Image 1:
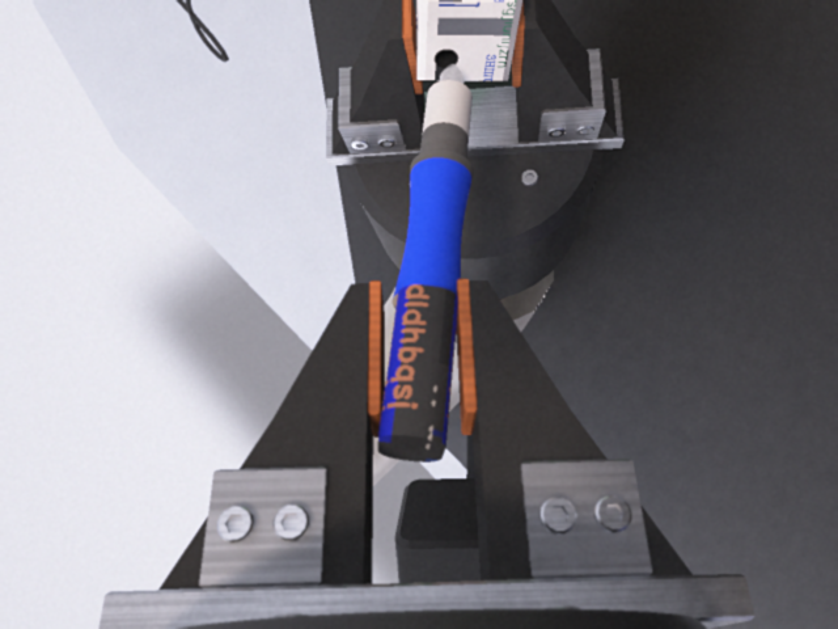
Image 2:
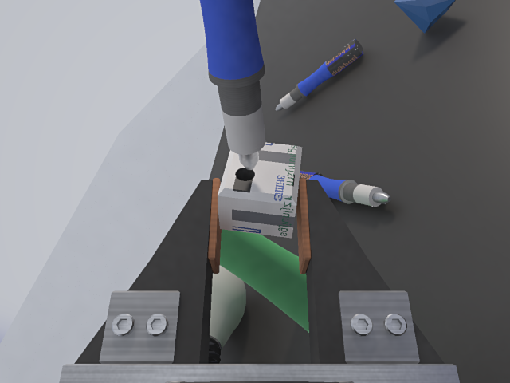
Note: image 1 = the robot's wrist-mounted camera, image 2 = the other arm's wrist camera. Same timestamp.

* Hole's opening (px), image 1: (446, 58)
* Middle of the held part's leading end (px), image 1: (453, 68)
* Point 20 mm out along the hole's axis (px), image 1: (450, 125)
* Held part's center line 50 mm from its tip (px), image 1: (432, 256)
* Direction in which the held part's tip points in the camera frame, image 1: [0.10, -0.89, 0.45]
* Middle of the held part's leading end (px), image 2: (250, 167)
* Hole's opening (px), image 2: (245, 174)
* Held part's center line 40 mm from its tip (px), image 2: (230, 25)
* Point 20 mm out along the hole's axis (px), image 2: (245, 115)
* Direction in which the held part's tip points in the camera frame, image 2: [0.09, 0.70, 0.71]
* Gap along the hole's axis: 3 mm
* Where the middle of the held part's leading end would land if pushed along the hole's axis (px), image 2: (250, 174)
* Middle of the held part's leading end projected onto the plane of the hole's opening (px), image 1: (452, 59)
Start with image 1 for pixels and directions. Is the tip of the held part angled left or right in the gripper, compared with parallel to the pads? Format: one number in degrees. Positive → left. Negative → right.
-7
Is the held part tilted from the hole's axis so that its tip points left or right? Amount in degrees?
Right, 7°
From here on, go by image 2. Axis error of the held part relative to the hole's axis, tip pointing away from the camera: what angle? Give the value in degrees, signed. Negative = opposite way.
-1
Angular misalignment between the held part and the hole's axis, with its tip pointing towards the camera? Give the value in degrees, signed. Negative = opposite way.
1
